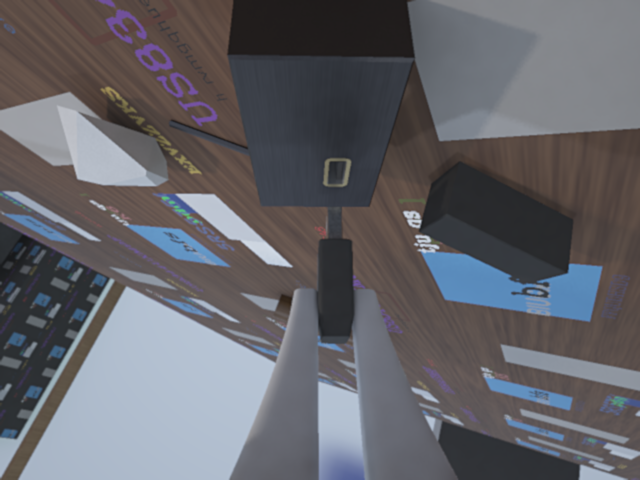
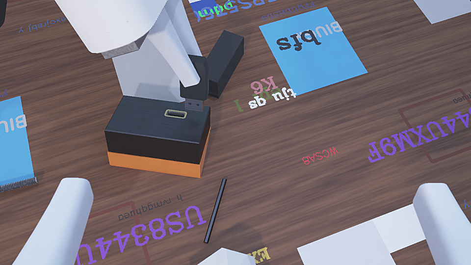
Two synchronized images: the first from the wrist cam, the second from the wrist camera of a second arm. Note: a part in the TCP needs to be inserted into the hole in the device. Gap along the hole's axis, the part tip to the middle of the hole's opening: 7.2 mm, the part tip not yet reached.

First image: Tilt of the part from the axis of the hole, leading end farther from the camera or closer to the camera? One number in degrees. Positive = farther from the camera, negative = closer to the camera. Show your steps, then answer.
If it were straight, the part would be seen about 63° from end-on
It's seen about 63° from end-on
Its tail end leans 63 - 63 = 0°
Final answer: 0
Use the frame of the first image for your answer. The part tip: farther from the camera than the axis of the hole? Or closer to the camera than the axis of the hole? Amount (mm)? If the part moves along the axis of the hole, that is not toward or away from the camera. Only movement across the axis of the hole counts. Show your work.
The first image: leading end at [333, 214], hole at [336, 173]
The second image: leading end at [194, 108], hole at [175, 113]
Let g be the gap along the axis, d the offset away from the first image's camera, and s the offset to the right in the first image
s ≈ -1.3 mm
In the first image it looks 13.4 mm out along the axis: 0.84 g + 0.55 d = 13.4
In the second image it looks 12.9 mm across the axis (right is positive): 0.98 d + 0.2 s = 12.9
Solving: g = 7.2 mm, d = 13.4 mm
Final answer: Farther, 13.4 mm
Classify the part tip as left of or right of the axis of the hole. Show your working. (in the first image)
Leading end at [333, 214], hole at [336, 173]
Gap along the axis ≈ 7.2 mm
Pushed straight in, it lands at [333, 195]
Its miss has a component of 4.1 px left
Scale that way ≈ 3.14 px/mm
Offset = 4.1 / 3.14 = 1.3 mm
Final answer: Left
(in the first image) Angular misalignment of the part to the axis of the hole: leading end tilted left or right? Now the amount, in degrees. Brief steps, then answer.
Leading end at [333, 214]
30 mm back along its center line: [334, 304]
If it were straight, that would be at [335, 304]
The difference has a component of 1.4 px left
At about 3.36 px/mm, that's 1.4 / 3.36 = 0.4 mm
Its tail end leans asin(0.4 / 30) = 1° that way, so its leading end points right
Final answer: Right, 1°
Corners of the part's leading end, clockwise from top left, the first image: [327, 206], [342, 206], [339, 222], [325, 222]
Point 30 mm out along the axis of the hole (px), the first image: [339, 266]
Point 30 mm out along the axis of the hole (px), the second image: [173, 78]
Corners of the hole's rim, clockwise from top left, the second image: [167, 110], [185, 112], [183, 117], [165, 115]
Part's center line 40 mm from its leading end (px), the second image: [194, 59]
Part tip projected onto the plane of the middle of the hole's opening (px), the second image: [194, 116]
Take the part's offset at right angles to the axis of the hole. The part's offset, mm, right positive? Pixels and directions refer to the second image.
13.0 mm
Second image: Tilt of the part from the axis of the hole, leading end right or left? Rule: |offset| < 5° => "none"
none
